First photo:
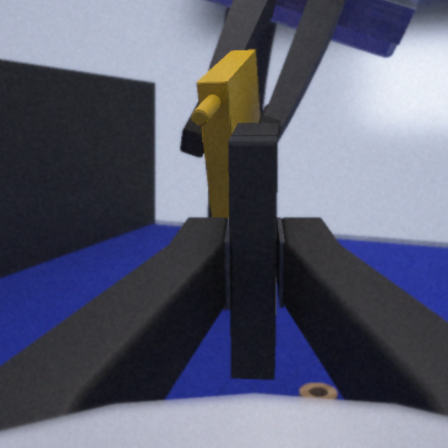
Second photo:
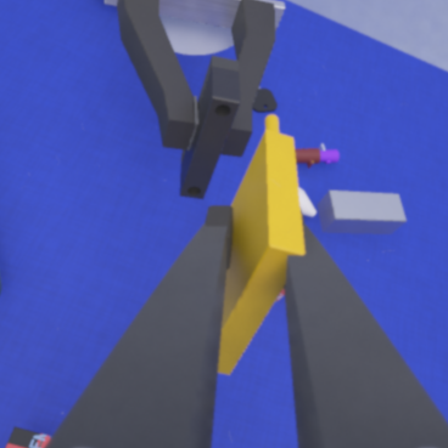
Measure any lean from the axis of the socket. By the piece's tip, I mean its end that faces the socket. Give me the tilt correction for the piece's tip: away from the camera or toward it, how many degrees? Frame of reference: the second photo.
Toward the camera, 10°
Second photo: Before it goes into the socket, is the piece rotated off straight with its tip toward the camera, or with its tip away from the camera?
It's rotated with its tip away from the camera.
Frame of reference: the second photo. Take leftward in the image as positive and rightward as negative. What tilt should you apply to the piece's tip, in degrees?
4°
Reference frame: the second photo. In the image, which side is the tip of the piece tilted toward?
Right
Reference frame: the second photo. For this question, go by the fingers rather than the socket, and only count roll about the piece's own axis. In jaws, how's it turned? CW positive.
+20°
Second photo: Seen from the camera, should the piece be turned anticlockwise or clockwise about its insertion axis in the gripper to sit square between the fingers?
Anticlockwise
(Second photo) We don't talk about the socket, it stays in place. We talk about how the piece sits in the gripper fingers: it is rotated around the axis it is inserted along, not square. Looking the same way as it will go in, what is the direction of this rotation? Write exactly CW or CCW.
CW
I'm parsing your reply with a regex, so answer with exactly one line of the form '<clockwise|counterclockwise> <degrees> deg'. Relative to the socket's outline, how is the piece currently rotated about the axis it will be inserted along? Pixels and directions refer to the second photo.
clockwise 3 deg
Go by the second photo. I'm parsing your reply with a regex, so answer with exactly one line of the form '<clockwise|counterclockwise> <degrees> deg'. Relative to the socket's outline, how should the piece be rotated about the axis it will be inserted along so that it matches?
counterclockwise 3 deg
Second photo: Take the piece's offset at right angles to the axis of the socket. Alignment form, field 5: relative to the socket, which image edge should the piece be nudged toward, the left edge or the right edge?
Left edge
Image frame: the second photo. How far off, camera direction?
1.0 mm too close to the camera.
